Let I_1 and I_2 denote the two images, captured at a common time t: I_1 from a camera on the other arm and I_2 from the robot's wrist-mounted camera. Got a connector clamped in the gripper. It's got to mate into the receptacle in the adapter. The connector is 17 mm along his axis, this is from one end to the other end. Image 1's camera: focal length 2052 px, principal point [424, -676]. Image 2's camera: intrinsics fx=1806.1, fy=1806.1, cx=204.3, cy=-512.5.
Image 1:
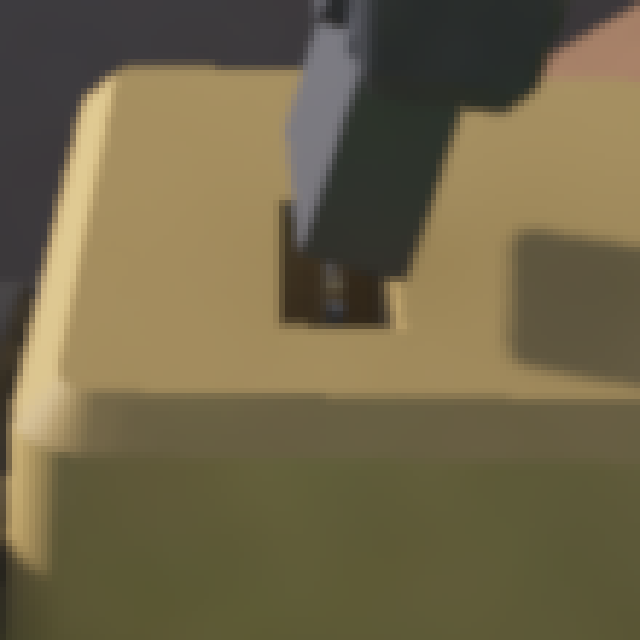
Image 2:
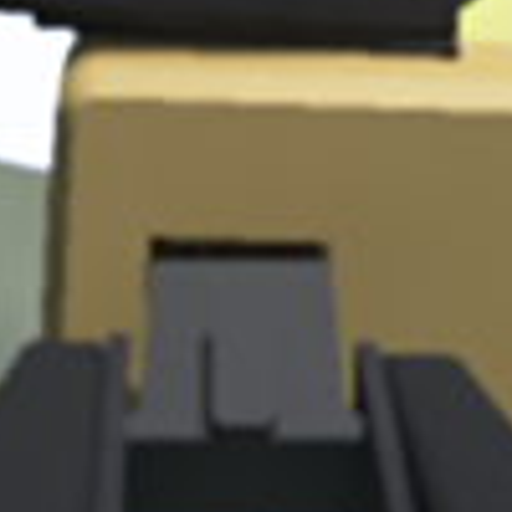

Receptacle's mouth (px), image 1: [336, 260]
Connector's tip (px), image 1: [340, 206]
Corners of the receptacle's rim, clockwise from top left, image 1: [278, 200], [386, 202], [403, 329], [279, 326]
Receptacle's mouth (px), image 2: [237, 279]
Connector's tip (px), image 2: [240, 292]
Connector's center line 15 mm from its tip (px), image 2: [243, 456]
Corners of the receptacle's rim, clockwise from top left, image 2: [148, 236], [330, 242], [327, 323], [144, 318]
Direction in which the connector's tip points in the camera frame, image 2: [0.01, -0.14, 0.99]
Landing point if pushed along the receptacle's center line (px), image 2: [238, 280]
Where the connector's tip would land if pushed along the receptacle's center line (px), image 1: [337, 259]
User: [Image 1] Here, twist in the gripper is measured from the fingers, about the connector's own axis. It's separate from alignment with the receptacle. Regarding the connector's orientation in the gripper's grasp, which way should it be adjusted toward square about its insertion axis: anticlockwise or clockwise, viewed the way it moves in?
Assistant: Clockwise
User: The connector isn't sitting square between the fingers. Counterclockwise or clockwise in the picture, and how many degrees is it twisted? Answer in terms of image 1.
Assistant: Counterclockwise, 3°
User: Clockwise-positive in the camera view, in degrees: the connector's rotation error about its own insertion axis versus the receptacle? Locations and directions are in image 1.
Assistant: -3°
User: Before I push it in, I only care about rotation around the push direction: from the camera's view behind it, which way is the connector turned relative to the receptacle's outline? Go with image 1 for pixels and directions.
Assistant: Counterclockwise
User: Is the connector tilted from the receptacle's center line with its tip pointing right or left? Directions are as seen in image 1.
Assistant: Left
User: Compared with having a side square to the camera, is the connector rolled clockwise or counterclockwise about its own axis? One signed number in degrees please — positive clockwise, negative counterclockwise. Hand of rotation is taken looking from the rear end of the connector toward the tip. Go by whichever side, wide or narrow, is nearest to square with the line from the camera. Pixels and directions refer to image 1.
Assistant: -13
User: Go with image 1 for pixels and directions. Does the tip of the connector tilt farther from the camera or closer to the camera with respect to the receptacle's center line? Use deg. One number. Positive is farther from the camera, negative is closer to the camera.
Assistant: +1
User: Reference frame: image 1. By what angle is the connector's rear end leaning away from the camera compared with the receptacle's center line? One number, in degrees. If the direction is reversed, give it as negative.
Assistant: -1
